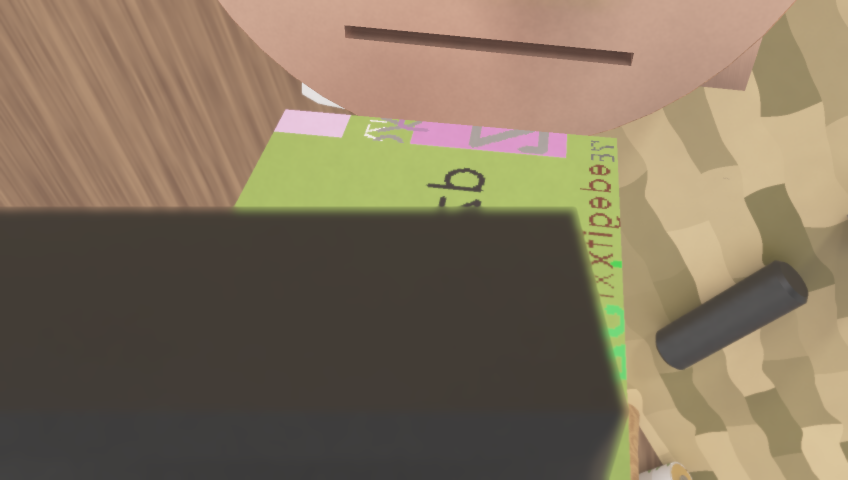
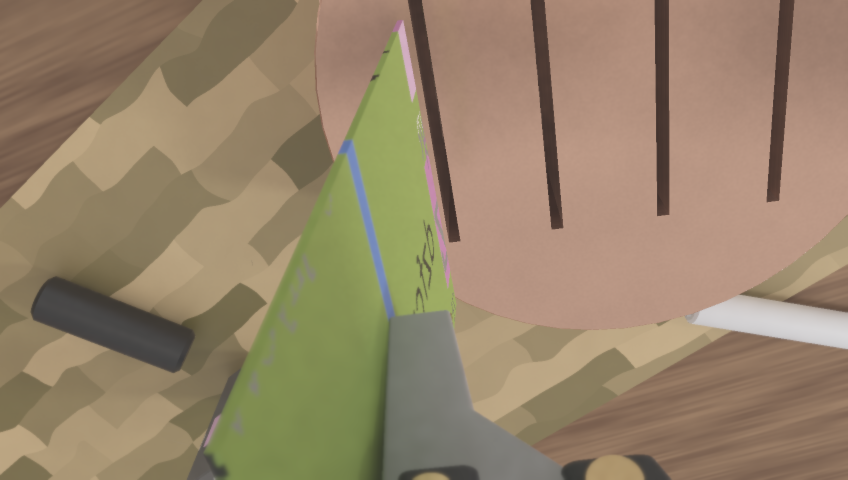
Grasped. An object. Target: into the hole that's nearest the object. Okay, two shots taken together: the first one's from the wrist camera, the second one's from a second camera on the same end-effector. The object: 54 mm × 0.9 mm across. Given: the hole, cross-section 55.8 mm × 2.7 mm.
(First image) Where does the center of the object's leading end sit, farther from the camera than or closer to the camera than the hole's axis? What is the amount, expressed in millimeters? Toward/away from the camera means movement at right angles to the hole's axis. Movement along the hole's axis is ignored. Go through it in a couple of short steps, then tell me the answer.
The first image: tip at (446,125), hole at (484,45)
The second image: tip at (430,176), hole at (435,126)
Let g be the gap along the axis, d the offset away from the first image's camera, and s the offset to the right in the first image
s ≈ -2.0 mm
In the first image it looks 13.7 mm out along the axis: 0.44 g + 0.9 d + 0.01 s = 13.7
In the second image it looks -0.5 mm across the axis (right is positive): -1.0 d - 0.03 s = -0.5
Solving: g = 30.0 mm, d = 0.6 mm
Answer: 0.6 mm farther

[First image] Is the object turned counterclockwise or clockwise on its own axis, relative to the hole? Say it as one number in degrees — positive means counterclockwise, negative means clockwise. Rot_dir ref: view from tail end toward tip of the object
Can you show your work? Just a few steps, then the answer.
Across its tip, its midline runs from (294,111) to (607,139)
Matched to the hole, that would run from (294,110) to (607,140)
So it's rolled about 0°
Answer: 0

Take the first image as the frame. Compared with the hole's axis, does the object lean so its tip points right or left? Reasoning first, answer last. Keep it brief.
Tip at (446,125)
10 mm back along its center line: (437,162)
If it were straight, that would be at (435,159)
The difference has a component of 3.2 px right
At about 6.57 px/mm, that's 3.2 / 6.57 = 0.5 mm
Its tail end leans asin(0.5 / 10) = 3° that way, so its tip points left
Answer: left

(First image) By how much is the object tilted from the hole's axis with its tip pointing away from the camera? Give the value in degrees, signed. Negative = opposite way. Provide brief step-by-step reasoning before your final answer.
Tip at (446,125)
10 mm back along its center line: (437,162)
If it were straight, that would be at (435,159)
The difference has a component of 2.8 px farther from the camera
At about 5.37 px/mm, that's 2.8 / 5.37 = 0.5 mm
Its tail end leans asin(0.5 / 10) = 3° that way, so its tip points closer to the camera
Answer: -3

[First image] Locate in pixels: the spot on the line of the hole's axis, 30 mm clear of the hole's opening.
(459,126)

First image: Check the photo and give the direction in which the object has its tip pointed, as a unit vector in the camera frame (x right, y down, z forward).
[0.16, -0.69, 0.71]

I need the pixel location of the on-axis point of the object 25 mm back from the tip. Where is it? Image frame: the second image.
(415,256)

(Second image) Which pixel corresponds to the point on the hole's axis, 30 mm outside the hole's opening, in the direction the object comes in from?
(432,187)

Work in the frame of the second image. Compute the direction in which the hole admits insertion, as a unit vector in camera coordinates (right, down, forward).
[0.04, -0.49, 0.87]

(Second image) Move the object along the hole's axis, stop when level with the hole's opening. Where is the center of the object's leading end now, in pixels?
(433,117)

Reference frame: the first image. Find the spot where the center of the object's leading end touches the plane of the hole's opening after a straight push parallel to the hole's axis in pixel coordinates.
(473,44)

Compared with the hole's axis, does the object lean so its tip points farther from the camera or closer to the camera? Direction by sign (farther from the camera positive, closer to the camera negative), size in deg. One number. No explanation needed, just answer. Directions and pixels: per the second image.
-3

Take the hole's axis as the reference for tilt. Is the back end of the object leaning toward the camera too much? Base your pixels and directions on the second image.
No

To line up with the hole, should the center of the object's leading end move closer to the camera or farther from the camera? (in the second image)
farther
